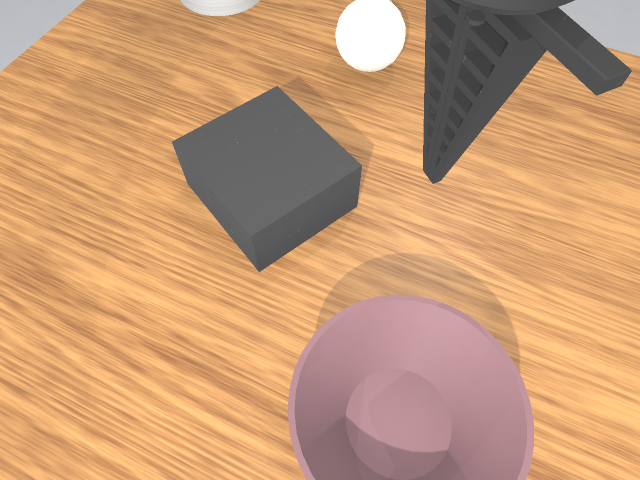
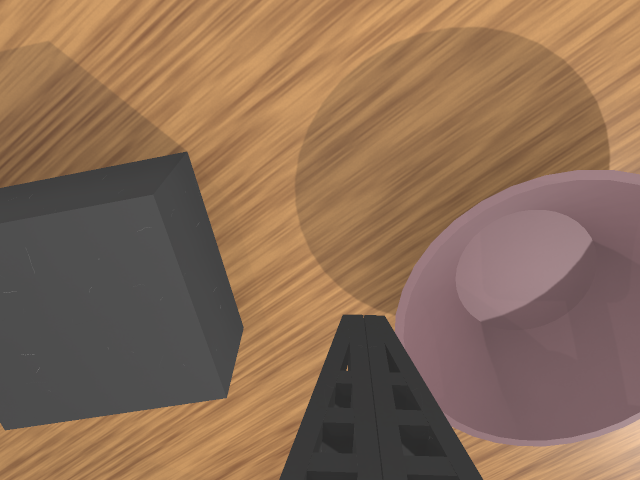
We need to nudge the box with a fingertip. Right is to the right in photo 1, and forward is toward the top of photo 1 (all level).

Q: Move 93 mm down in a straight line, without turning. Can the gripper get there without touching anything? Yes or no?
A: Yes
